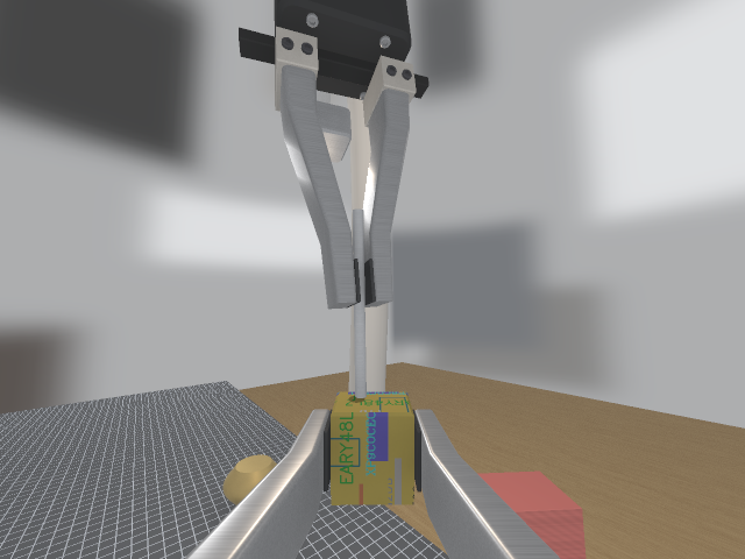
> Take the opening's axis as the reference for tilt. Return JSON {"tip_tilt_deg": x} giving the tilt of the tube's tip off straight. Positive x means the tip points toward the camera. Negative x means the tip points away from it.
{"tip_tilt_deg": 3}

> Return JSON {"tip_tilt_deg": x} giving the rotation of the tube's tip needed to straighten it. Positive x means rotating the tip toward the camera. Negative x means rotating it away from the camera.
{"tip_tilt_deg": -3}

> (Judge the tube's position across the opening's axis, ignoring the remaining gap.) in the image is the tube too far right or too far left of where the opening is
too far right

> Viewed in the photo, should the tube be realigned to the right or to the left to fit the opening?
Left

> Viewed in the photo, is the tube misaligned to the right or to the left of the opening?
Right
